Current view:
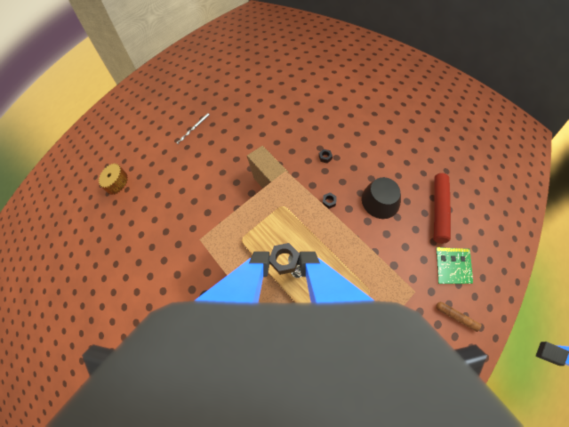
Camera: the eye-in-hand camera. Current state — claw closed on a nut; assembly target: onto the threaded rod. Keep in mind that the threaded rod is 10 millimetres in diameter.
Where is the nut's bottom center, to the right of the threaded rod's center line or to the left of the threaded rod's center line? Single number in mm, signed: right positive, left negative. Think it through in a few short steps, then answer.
Bottom at (284, 261), threaded rod at (295, 258)
Gap along the axis ≈ 3.6 mm
Pushed straight on, it lands at (285, 262)
Its miss has a component of 11.0 px left
Scale that way ≈ 1.6 px/mm
Offset = 11.0 / 1.6 = 6.9 mm
So: -6.9
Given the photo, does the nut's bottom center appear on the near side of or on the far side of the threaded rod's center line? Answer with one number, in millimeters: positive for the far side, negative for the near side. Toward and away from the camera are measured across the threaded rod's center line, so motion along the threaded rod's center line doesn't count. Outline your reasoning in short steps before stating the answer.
Bottom at (284, 261), threaded rod at (295, 258)
Gap along the axis ≈ 3.6 mm
Pushed straight on, it lands at (285, 262)
Its miss has a component of 1.5 px to the near side
Scale that way ≈ 1.53 px/mm
Offset = 1.5 / 1.53 = 1.0 mm
So: -1.0
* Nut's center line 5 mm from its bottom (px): (284, 258)
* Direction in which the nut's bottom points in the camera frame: [0.05, 0.47, 0.88]
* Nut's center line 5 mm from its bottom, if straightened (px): (284, 258)
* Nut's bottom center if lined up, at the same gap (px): (295, 257)
